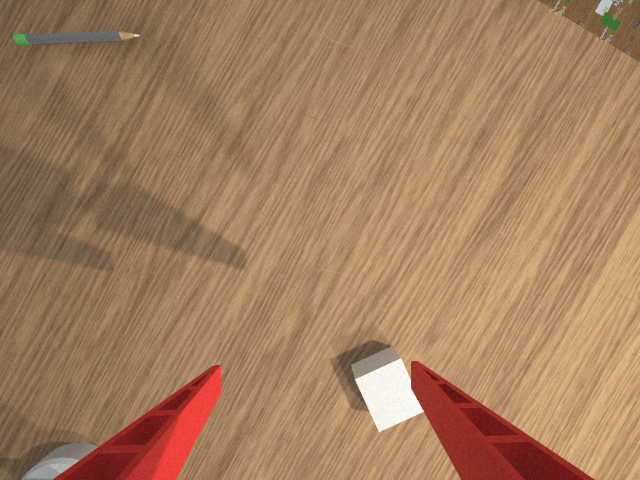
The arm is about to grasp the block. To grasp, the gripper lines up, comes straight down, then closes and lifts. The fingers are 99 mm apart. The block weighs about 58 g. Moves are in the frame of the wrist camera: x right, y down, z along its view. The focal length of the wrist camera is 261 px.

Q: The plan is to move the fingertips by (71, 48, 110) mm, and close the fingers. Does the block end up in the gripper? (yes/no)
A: yes

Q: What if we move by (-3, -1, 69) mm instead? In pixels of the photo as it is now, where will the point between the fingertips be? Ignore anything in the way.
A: (313, 330)
